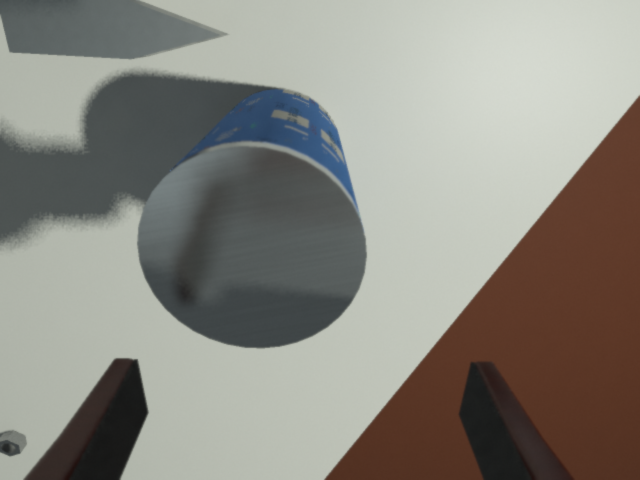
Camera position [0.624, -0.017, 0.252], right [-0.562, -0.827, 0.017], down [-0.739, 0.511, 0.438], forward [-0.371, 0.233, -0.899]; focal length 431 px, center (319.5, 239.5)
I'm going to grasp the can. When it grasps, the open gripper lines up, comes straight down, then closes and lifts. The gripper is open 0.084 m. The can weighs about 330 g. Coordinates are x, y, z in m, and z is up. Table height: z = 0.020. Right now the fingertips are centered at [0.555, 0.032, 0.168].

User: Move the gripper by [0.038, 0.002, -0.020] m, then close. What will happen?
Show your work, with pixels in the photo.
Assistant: Open fingertips: [62, 247] and [372, 252]
Their height above the table: 0.128 m
Way in: clear.
Between the pads: nothing. They close 0.006 m short of it.
Answer: The fingers miss it, and close on air.
